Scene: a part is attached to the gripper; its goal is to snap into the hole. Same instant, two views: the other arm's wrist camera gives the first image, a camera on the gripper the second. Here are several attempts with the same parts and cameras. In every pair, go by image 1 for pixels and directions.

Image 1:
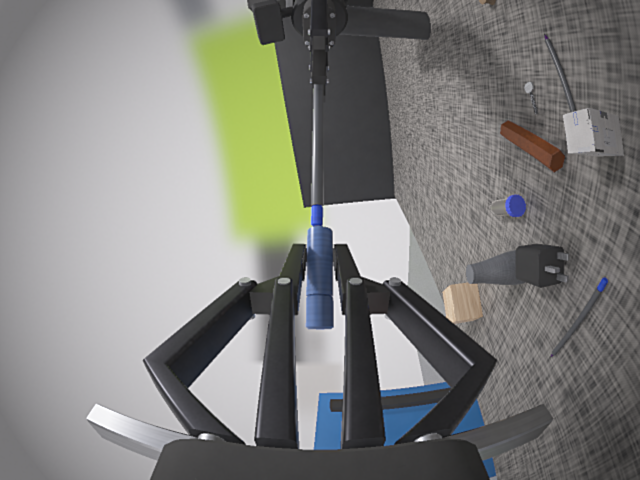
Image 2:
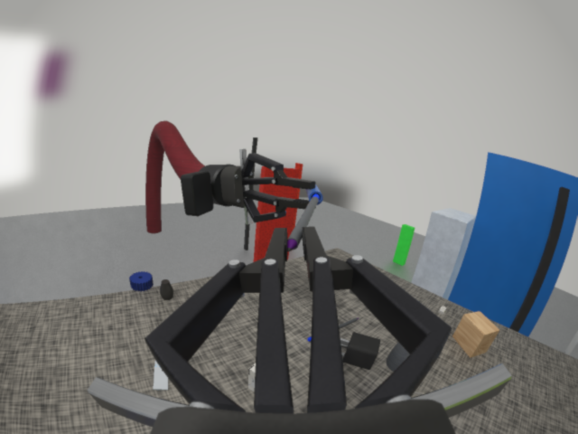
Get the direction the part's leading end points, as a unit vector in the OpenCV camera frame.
[-0.01, 0.99, -0.17]

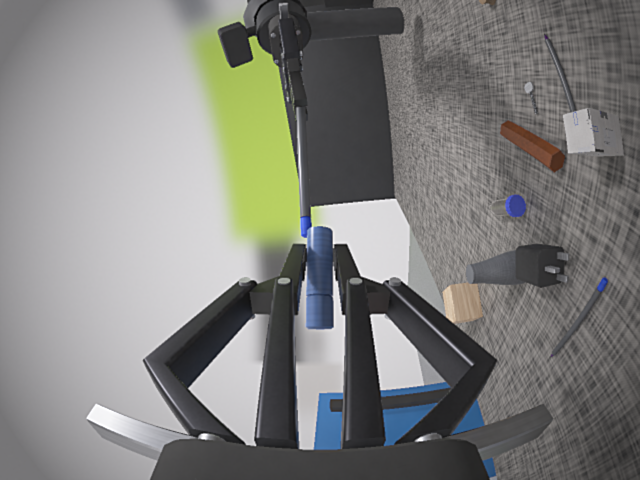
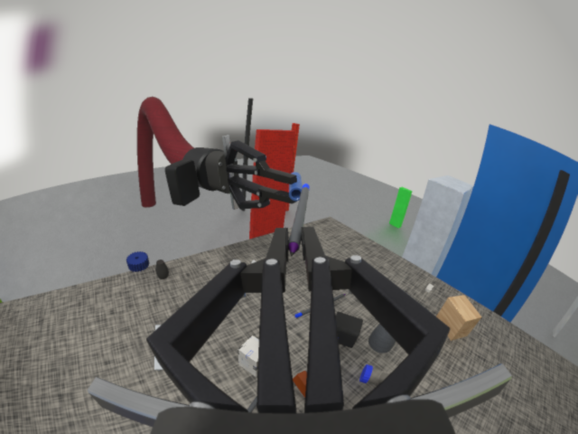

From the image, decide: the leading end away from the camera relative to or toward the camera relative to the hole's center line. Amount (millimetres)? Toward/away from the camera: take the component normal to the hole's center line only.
Away, 10.2 mm

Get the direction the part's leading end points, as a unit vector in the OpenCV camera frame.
[0.06, 0.96, -0.26]
